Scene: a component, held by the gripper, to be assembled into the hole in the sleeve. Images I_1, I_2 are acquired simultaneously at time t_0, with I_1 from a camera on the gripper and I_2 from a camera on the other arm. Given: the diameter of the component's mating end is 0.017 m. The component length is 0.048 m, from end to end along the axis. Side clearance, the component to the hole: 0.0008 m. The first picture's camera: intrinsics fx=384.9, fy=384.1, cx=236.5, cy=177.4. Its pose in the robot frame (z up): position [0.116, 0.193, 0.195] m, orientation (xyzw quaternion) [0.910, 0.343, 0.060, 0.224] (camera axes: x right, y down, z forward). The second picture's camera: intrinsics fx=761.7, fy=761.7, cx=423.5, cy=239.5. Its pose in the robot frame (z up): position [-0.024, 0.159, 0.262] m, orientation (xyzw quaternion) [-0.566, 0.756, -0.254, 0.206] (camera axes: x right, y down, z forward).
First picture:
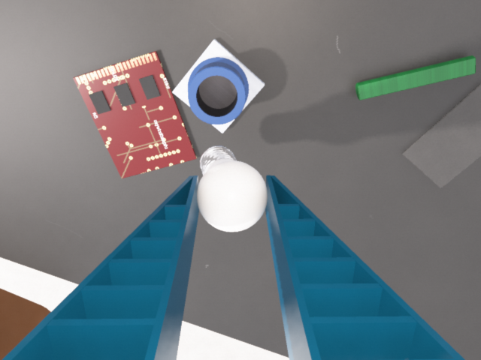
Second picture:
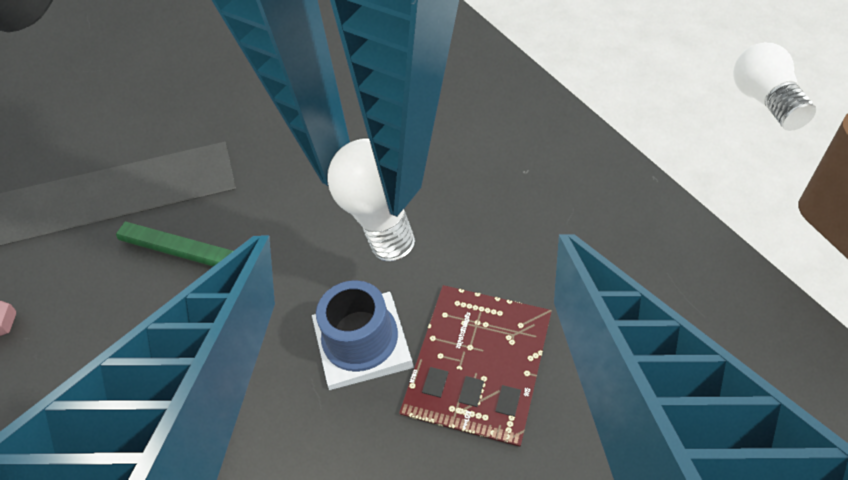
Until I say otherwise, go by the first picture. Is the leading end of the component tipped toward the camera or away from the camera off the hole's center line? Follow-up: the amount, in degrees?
1 deg toward

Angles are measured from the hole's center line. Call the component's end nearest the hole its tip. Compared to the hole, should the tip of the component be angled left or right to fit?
Right.

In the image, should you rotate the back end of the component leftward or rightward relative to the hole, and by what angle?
Leftward, 12°

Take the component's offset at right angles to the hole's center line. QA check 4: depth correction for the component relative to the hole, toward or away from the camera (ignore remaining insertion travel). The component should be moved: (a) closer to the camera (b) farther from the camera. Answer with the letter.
a

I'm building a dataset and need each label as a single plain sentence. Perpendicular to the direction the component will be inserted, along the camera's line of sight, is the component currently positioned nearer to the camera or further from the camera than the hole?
It is positioned further from the camera.
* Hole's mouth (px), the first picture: (216, 96)
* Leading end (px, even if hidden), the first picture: (217, 161)
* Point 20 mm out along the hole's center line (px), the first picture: (215, 106)
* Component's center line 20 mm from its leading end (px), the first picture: (225, 179)
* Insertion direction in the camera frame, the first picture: [-0.01, -0.39, 0.92]
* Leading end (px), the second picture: (394, 246)
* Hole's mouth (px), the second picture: (350, 309)
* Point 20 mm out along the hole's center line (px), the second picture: (339, 279)
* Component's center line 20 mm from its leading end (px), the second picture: (379, 208)
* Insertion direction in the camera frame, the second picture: [0.11, 0.60, 0.80]
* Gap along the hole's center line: 4 mm
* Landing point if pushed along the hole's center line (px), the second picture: (395, 252)
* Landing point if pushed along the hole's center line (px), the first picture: (217, 158)

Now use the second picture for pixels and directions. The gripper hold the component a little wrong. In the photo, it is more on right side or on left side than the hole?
Right side

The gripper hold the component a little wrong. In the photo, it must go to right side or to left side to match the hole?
Left side
